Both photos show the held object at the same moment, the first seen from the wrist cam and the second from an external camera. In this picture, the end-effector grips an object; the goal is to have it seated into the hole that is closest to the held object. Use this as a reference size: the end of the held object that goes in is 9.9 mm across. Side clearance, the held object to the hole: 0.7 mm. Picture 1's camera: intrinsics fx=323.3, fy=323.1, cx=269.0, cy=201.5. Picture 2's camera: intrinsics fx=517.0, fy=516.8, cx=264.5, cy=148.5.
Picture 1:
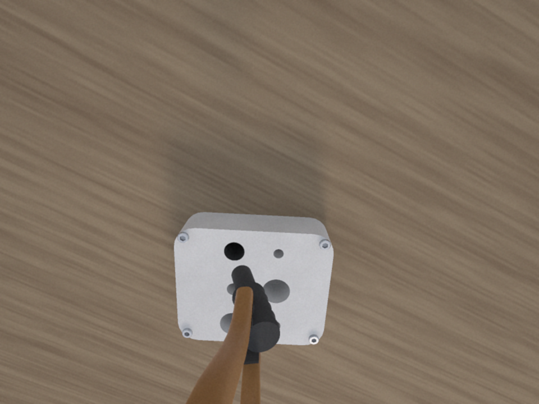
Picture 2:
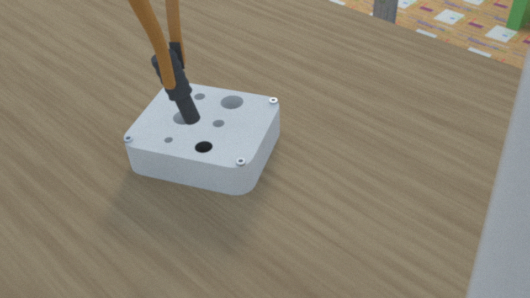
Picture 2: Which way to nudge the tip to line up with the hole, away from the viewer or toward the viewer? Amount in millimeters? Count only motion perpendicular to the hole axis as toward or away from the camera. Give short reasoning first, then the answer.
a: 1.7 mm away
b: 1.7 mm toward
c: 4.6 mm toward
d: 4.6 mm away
Picture 2: tip at [193, 120], hole at [203, 146]
Picture 1: tip at [241, 273], hole at [234, 251]
Let g be the gap along the axis, d the offset away from picture 2's camera, and s the offset to the right in picture 2
s ≈ -3.8 mm
In picture 2 it looks 16.8 mm out along the axis: 0.76 g + 0.65 d + 0.01 s = 16.8
In picture 1 it looks 5.9 mm across the axis (right is positive): 0.66 d - 0.75 s = 5.9
Solving: g = 18.2 mm, d = 4.6 mm
=> c

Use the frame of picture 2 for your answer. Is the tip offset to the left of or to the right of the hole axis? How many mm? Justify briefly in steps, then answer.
Tip at [193, 120], hole at [203, 146]
Gap along the axis ≈ 18.0 mm
Pushed straight in, it lands at [196, 143]
Its miss has a component of 6.1 px to the left
Scale that way ≈ 1.63 px/mm
Offset = 6.1 / 1.63 = 3.7 mm
=> left, 3.7 mm

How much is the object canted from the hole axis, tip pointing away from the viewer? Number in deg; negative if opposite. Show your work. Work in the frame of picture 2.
Tip at [193, 120]
20 mm back along its center line: [180, 92]
If it were straight, that would be at [188, 92]
The difference has a component of 2.3 px away from the viewer
At about 0.99 px/mm, that's 2.3 / 0.99 = 2.3 mm
Its tail end leans asin(2.3 / 20) = 7° that way, so its tip points toward the viewer
=> -7

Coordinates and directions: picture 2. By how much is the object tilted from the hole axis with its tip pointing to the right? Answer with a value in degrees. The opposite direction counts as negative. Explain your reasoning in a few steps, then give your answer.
Tip at [193, 120]
20 mm back along its center line: [180, 92]
If it were straight, that would be at [188, 92]
The difference has a component of 8.4 px to the left
At about 1.76 px/mm, that's 8.4 / 1.76 = 4.8 mm
Its tail end leans asin(4.8 / 20) = 14° that way, so its tip points to the right
=> 14
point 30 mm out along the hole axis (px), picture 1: [226, 282]
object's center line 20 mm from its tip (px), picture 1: [249, 297]
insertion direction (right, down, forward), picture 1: [0.01, -0.33, 0.94]
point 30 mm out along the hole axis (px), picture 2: [197, 107]
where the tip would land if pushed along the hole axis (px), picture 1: [244, 255]

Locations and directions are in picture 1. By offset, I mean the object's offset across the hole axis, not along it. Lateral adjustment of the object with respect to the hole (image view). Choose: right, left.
Left
